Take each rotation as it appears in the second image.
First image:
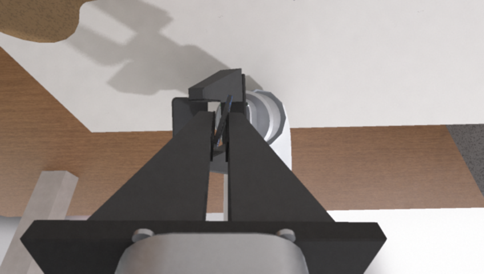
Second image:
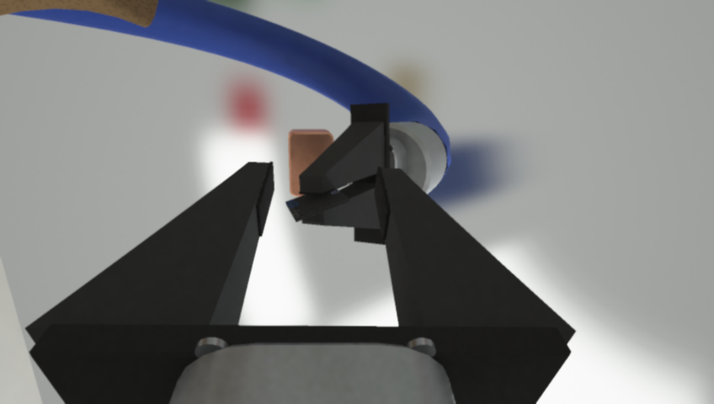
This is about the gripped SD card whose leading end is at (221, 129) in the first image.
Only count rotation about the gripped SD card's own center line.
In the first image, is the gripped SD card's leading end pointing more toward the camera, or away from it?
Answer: away

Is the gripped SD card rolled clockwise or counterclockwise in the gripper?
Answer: counterclockwise

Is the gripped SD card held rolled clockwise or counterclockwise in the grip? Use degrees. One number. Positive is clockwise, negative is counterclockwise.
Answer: -16
